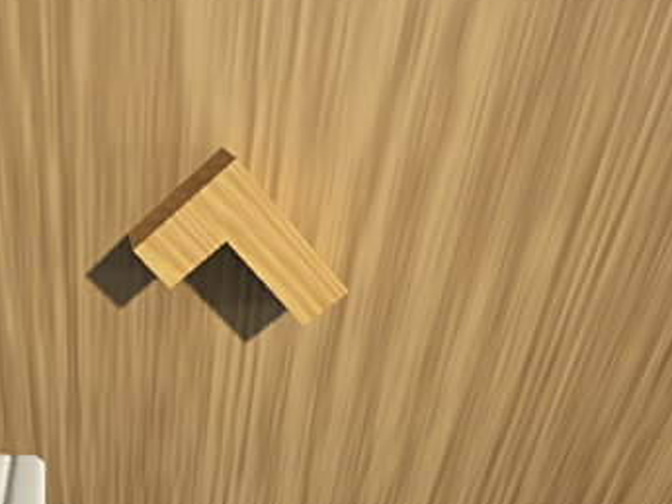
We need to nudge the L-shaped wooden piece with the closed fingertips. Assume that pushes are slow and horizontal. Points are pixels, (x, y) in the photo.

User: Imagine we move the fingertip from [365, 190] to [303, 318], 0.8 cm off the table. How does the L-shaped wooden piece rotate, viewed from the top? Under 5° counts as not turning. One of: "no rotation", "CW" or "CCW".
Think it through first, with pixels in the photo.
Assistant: In the photo, it goes mostly down.
The center of mass is at [238, 237].
The push's line passes right of the center of mass.
Pushing down, right of the center of mass, turns it clockwise.
Answer: CW
